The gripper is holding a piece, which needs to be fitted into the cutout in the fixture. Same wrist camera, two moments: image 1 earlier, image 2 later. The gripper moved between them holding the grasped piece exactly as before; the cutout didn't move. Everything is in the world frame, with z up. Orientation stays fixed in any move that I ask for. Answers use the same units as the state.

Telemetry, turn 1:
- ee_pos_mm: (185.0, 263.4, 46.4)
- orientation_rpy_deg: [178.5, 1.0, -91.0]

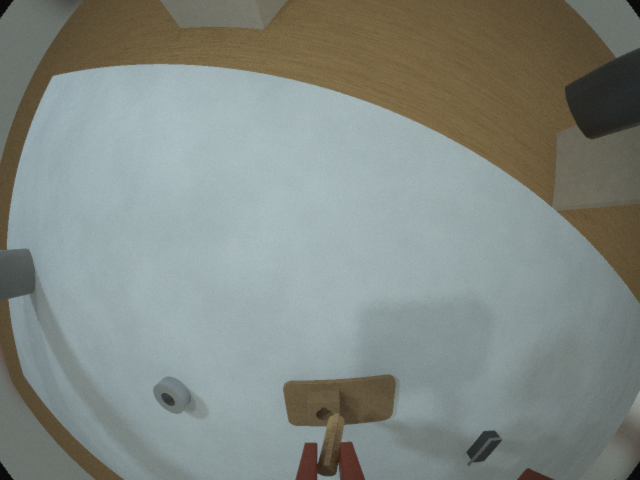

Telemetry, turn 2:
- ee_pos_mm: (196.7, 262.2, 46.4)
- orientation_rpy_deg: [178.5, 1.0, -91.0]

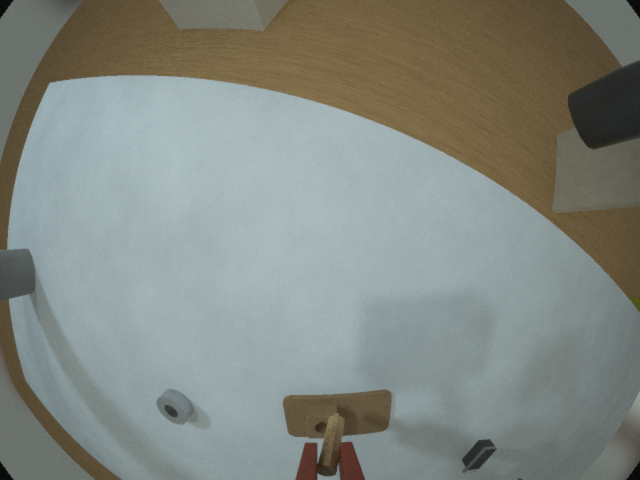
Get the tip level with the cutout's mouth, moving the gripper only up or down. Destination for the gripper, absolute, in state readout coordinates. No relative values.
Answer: (196.7, 262.2, 38.7)
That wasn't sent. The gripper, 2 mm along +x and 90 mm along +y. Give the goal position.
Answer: (198.7, 352.2, 46.4)
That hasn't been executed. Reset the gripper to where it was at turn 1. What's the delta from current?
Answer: (-11.7, 1.2, 0.0)
